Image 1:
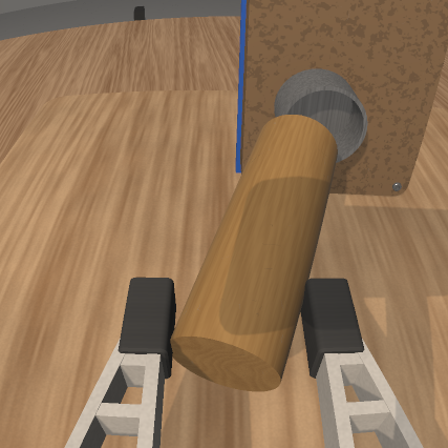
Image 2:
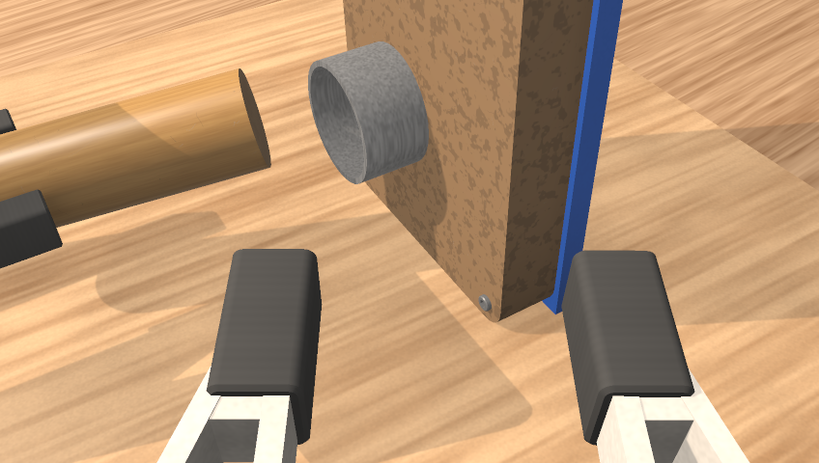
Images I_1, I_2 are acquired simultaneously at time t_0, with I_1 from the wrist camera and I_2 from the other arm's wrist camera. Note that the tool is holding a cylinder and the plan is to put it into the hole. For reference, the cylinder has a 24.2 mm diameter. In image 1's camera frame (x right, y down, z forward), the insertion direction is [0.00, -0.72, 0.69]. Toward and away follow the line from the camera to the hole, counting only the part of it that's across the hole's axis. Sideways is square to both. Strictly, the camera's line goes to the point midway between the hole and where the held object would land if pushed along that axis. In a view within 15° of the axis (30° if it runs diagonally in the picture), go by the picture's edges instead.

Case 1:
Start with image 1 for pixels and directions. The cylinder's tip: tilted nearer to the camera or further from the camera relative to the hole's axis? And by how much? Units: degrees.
1 degree nearer
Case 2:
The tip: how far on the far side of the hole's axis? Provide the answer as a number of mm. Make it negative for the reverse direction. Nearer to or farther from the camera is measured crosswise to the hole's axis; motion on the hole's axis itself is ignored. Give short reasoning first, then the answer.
Image 1: tip at [297, 148], hole at [324, 127]
Image 2: tip at [255, 118], hole at [336, 123]
Let g be the gap along the axis, d the offset away from image 1's camera, and s the offset to the right in image 1
s ≈ -10.1 mm
In image 1 it looks 2.7 mm out along the axis: 0.5 g + 0.86 d + 0.06 s = 2.7
In image 2 it looks 17.6 mm out along the axis: 0.94 g + 0.07 d - 0.32 s = 17.6
Solving: g = 15.7 mm, d = -5.3 mm
Answer: -5.3
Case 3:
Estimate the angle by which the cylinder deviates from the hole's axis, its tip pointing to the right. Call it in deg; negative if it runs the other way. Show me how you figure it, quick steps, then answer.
Tip at [297, 148]
50 mm back along its center line: [252, 284]
If it were straight, that would be at [329, 270]
The difference has a component of 80.3 px to the left
At about 4.52 px/mm, that's 80.3 / 4.52 = 17.8 mm
Its tail end leans asin(17.8 / 50) = 21° that way, so its tip points to the right
Answer: +21
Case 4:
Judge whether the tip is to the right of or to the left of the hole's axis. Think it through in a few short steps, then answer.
Tip at [297, 148], hole at [324, 127]
Gap along the axis ≈ 15.6 mm
Pushed straight in, it lands at [290, 124]
Its miss has a component of 30.3 px to the left
Scale that way ≈ 3.0 px/mm
Offset = 30.3 / 3.0 = 10.1 mm
Answer: left
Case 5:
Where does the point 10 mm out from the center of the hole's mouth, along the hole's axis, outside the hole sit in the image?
[330, 142]
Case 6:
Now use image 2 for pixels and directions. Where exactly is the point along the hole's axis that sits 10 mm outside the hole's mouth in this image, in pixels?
[297, 137]
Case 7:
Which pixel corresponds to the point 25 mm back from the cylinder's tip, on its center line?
[152, 147]
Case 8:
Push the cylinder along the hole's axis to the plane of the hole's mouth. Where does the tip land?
[314, 98]
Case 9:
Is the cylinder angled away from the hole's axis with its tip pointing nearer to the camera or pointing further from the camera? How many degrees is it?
21 degrees nearer
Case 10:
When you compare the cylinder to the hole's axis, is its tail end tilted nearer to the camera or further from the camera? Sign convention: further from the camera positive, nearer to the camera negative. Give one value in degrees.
+21
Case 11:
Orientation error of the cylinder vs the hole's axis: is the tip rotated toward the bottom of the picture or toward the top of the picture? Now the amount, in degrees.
3 degrees down
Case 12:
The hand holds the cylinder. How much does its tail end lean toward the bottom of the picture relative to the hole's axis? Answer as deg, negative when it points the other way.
-3
